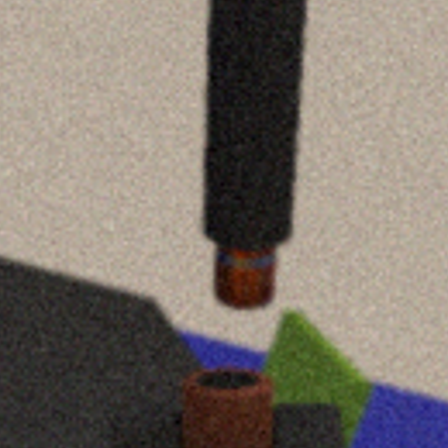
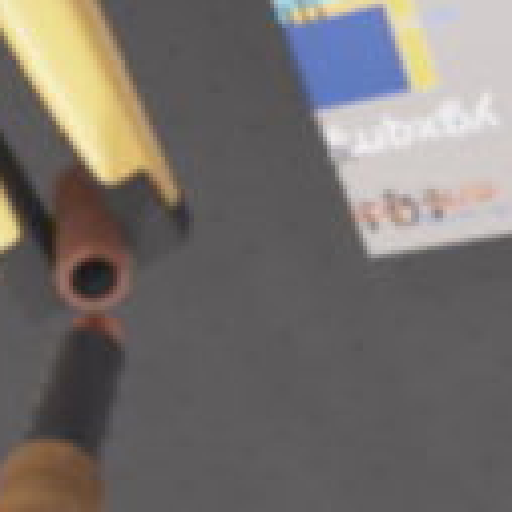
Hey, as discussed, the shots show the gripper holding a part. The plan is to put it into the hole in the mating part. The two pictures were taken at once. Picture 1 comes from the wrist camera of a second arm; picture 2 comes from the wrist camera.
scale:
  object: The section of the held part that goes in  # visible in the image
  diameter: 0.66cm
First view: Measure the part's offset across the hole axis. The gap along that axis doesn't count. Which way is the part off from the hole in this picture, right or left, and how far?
Right, 1.8 mm
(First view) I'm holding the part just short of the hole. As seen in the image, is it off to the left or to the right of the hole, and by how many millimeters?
To the right, 1.8 mm
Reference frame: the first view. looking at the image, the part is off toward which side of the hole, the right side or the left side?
the right side
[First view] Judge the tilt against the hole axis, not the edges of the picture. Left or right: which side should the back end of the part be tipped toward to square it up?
Left
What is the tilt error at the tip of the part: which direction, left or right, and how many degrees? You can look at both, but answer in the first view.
Left, 2°
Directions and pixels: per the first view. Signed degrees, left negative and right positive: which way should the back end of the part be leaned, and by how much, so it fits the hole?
-2°
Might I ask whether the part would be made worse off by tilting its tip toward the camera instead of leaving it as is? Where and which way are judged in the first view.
No
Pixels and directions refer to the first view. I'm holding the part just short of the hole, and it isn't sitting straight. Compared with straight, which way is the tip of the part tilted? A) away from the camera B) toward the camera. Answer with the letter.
A
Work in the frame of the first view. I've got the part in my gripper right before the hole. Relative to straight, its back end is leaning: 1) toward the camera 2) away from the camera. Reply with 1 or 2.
1
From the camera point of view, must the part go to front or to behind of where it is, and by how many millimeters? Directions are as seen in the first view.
To front, 2.9 mm
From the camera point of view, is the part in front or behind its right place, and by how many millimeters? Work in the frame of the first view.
Behind, 2.9 mm
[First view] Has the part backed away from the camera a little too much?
Yes
